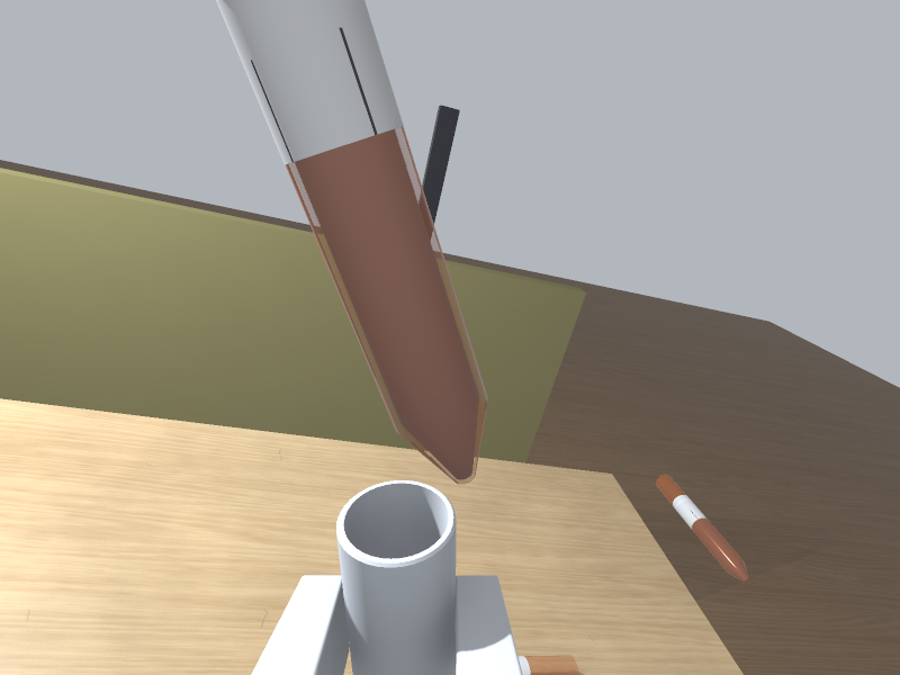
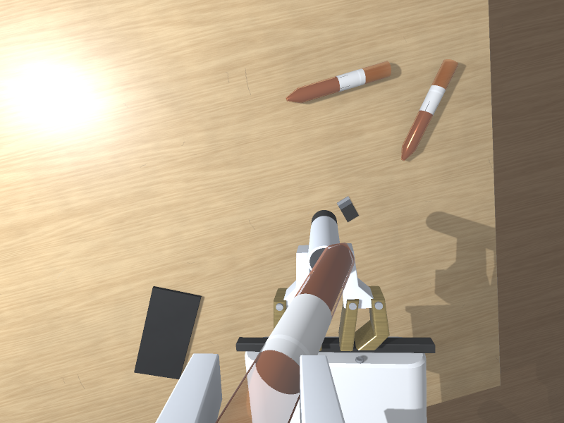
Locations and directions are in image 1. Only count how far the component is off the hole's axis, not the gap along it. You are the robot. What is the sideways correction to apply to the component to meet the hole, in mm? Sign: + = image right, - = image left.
-11.6 mm
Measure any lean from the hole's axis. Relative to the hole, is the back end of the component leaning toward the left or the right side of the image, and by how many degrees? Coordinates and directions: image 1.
Toward the left side, 16.7 degrees
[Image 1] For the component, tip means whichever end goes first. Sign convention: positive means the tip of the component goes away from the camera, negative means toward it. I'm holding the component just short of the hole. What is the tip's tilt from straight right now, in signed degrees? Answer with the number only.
1.6
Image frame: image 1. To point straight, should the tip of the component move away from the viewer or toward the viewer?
toward
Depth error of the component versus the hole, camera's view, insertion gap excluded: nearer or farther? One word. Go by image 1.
farther
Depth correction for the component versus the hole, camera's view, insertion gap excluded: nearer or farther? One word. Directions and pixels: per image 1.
nearer
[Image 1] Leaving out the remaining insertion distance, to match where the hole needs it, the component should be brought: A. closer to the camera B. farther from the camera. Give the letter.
A
